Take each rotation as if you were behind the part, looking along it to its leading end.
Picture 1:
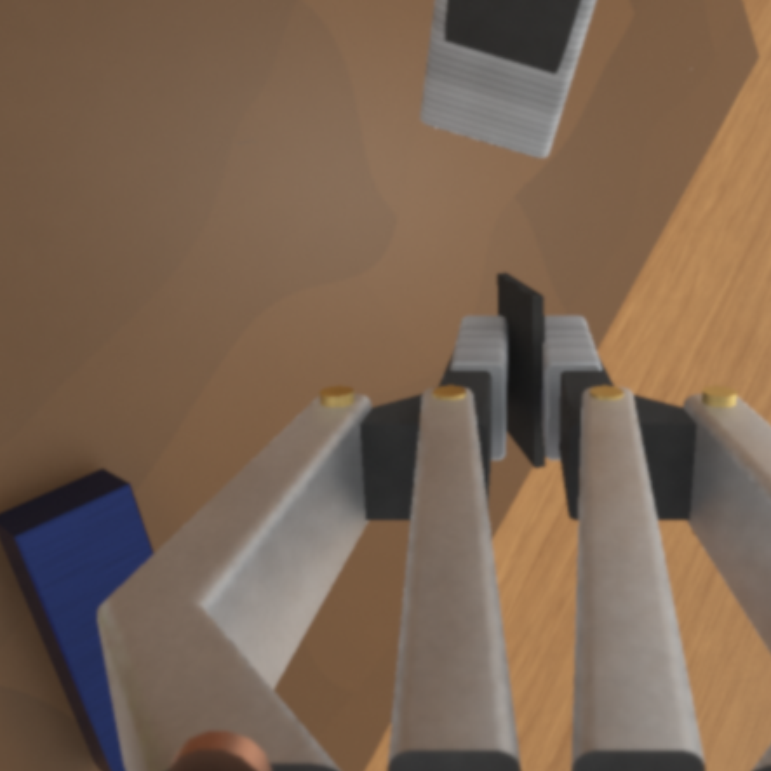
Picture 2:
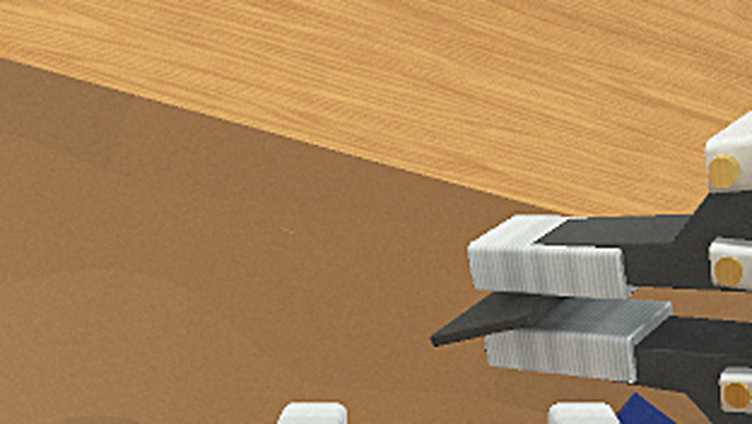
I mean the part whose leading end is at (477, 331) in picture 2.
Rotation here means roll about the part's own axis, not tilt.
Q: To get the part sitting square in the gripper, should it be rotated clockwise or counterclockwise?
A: counterclockwise
